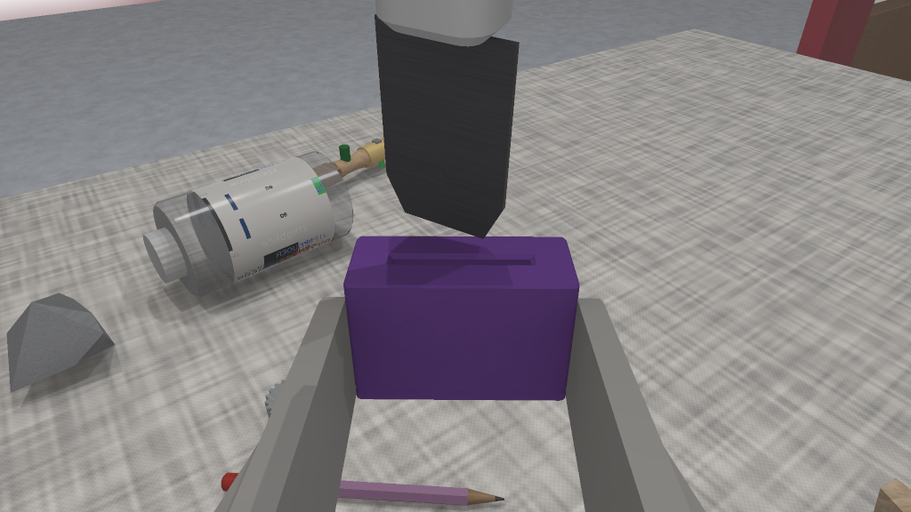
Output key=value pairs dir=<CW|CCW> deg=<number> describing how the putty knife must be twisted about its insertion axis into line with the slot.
dir=CCW deg=27
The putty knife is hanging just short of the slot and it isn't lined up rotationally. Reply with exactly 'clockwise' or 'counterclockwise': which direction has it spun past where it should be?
clockwise
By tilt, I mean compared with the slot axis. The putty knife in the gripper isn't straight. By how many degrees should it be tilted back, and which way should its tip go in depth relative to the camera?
10°, tip toward the camera
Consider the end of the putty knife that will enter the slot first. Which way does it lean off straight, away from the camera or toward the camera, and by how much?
Away from the camera, 10°
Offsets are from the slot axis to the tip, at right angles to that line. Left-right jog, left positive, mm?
-3.2 mm
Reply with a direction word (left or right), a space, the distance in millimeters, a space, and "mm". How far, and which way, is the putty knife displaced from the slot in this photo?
left 3.2 mm
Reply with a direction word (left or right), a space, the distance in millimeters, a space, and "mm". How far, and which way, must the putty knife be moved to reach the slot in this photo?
right 3.2 mm
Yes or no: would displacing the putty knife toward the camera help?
Yes
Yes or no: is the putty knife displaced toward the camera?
No
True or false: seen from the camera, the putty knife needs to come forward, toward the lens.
True
